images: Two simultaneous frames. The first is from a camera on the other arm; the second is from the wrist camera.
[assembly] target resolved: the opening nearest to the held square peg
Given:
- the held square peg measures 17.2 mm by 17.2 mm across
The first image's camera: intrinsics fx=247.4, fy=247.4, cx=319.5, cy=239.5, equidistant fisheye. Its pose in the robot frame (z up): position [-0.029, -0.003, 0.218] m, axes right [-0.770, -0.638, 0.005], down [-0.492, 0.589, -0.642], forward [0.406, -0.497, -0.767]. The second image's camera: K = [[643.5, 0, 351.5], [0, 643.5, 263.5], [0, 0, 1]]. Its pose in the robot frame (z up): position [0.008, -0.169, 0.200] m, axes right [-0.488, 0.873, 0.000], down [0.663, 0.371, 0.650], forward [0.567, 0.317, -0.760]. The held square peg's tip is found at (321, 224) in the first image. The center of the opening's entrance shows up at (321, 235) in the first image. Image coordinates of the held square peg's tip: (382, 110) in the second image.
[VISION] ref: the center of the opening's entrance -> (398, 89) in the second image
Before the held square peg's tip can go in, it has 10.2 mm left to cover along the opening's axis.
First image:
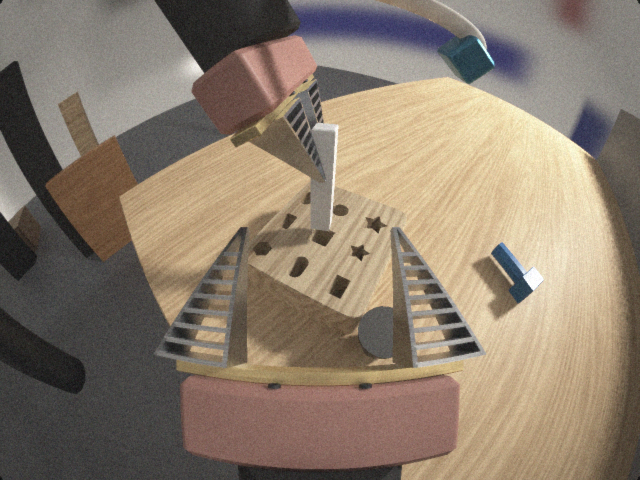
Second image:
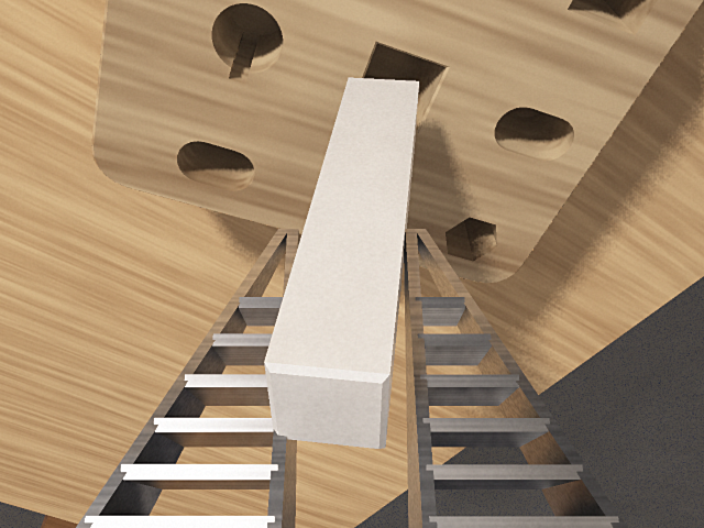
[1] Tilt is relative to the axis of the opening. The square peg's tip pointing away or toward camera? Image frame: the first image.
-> toward
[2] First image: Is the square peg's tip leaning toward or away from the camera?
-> It's leaning toward the camera.
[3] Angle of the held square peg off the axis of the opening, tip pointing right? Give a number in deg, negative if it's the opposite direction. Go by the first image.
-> -1
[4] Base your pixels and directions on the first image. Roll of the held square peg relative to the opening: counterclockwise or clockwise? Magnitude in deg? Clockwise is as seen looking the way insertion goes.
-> 19° counterclockwise
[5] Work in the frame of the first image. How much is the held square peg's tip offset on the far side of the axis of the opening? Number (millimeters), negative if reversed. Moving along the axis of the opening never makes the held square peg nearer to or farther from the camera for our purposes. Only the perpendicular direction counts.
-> 4.4
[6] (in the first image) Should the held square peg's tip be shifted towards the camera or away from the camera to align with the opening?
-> towards
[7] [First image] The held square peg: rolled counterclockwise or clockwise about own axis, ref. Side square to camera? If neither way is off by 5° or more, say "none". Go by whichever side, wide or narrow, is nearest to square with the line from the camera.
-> clockwise
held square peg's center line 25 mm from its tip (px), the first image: (322, 202)
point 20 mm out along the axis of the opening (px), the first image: (321, 220)
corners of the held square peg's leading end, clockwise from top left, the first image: (314, 218), (330, 220), (328, 231), (311, 228)
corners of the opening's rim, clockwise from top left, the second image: (377, 44), (446, 68), (417, 130), (352, 110)
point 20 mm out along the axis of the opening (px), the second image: (402, 126)
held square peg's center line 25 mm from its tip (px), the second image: (373, 162)
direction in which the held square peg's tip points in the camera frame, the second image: [0.12, -0.65, 0.75]
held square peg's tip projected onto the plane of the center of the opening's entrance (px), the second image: (381, 91)
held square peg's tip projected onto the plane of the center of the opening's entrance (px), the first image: (321, 232)
